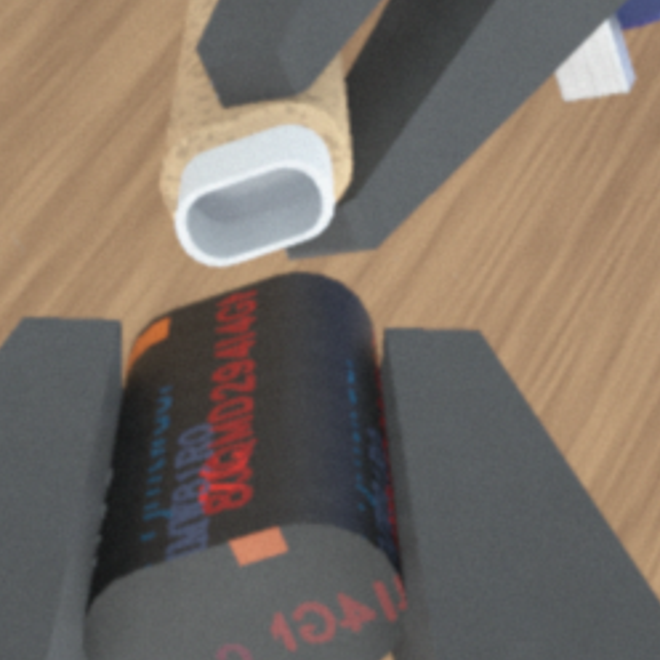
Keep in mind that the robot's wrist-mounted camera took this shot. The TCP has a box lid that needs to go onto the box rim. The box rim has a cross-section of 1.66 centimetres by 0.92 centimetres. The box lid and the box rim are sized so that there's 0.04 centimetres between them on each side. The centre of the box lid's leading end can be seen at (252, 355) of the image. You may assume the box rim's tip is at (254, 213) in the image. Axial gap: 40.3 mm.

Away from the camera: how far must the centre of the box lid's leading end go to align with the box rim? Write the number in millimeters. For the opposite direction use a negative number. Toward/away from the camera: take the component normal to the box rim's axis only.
6

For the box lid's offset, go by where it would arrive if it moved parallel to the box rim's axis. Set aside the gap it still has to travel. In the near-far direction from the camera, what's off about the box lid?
It's too near the camera.

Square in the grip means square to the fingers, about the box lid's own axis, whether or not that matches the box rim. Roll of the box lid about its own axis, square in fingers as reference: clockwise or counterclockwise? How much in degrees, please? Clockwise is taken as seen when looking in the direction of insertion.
22.4 degrees counterclockwise

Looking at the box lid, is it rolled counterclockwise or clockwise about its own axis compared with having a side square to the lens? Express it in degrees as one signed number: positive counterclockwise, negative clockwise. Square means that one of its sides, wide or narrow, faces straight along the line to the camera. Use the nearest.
22.4

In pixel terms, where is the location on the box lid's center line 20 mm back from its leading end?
(247, 501)

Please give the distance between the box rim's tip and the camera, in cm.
16.5 cm

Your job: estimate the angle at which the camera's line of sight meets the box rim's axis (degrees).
24.7

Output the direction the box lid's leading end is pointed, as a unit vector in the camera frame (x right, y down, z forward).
[-0.03, -0.47, 0.88]

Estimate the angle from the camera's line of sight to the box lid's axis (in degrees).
29.7

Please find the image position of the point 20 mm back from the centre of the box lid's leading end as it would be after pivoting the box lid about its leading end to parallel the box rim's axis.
(247, 501)

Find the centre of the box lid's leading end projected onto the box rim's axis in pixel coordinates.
(247, 421)

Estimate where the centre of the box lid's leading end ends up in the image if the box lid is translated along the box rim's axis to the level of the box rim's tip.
(258, 159)
